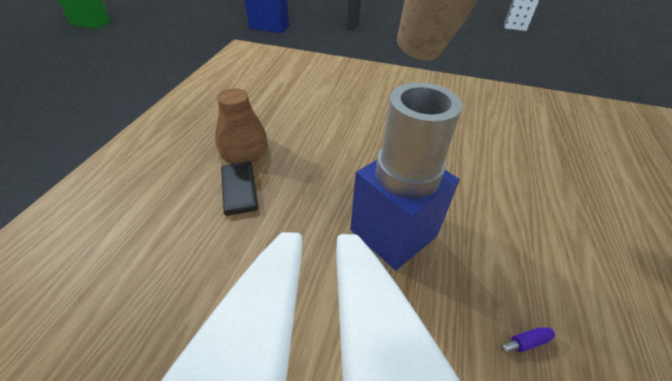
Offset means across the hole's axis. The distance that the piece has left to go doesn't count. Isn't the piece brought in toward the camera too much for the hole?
Yes
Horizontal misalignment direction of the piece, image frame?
left
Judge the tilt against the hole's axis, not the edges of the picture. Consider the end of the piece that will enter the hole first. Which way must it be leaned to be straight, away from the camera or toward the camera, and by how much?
Toward the camera, 11°
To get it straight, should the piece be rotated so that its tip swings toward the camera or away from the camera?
Toward the camera
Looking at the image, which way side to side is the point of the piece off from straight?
Left
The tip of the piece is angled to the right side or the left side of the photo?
It is angled to the left side.
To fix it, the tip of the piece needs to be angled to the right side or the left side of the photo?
It needs to be angled to the right side.
